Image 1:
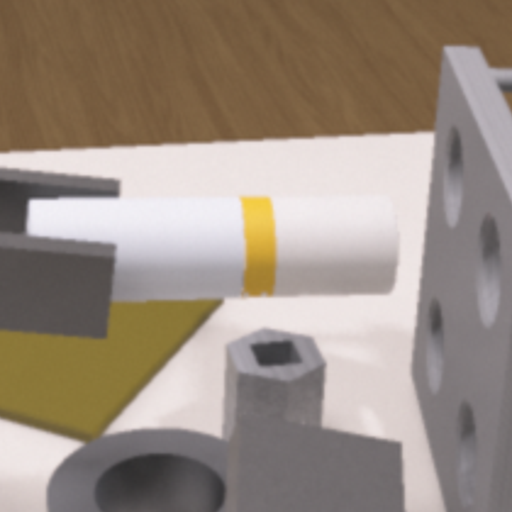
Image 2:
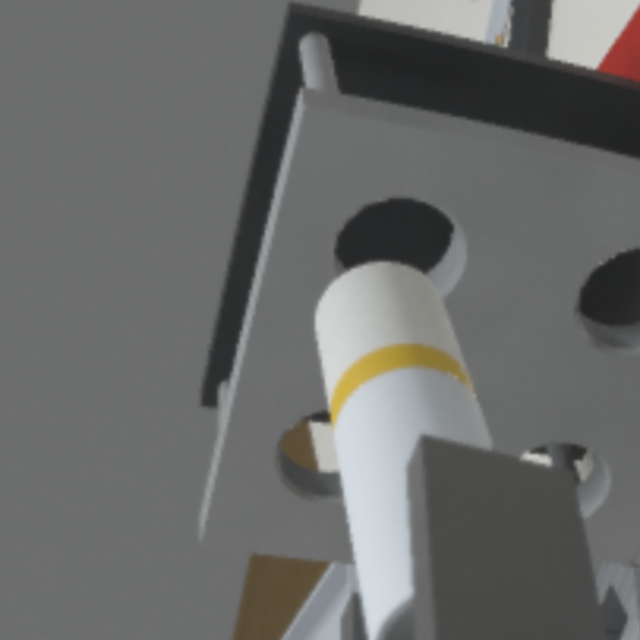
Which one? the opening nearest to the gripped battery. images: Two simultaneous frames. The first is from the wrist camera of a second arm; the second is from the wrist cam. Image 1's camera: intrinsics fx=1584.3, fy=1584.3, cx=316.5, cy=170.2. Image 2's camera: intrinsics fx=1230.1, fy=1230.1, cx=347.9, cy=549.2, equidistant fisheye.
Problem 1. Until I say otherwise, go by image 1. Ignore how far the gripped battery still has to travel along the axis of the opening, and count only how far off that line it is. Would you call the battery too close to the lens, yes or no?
Yes

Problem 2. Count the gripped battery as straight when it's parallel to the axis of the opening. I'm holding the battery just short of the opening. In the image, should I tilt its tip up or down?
Down

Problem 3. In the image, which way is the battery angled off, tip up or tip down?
Tip up

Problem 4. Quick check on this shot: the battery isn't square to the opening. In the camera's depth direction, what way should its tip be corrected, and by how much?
Toward the camera, 3°

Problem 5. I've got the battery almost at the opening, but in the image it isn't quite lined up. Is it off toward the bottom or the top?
top
